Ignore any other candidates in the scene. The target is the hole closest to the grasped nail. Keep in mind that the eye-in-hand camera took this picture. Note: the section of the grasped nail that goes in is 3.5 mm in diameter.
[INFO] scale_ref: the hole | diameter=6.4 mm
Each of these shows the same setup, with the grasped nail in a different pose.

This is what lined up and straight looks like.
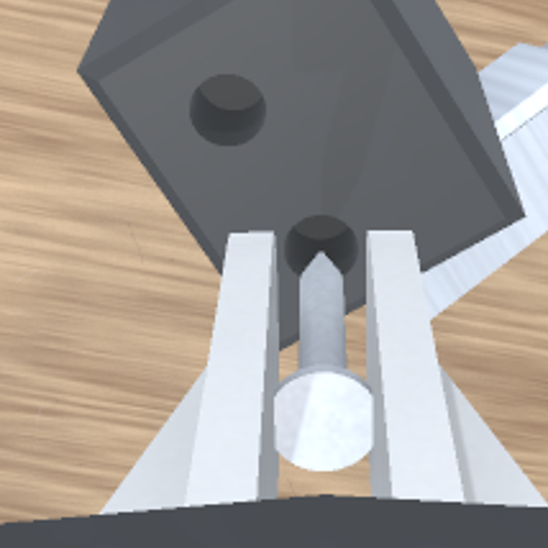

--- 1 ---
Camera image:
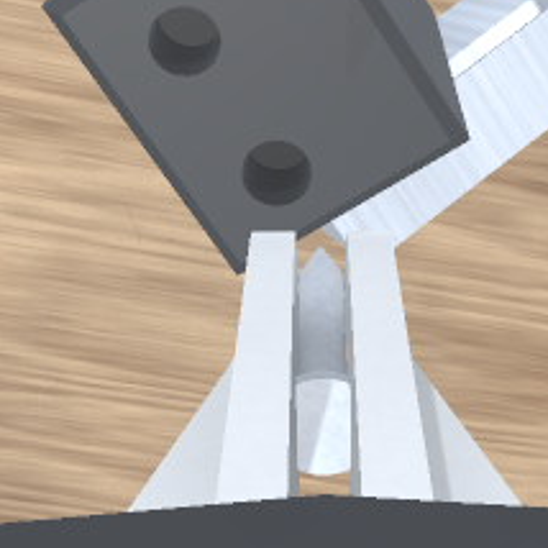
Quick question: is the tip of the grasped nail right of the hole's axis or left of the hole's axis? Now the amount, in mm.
3.9 mm right
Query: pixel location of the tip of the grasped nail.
(320, 249)
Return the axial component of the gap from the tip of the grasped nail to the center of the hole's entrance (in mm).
9.9
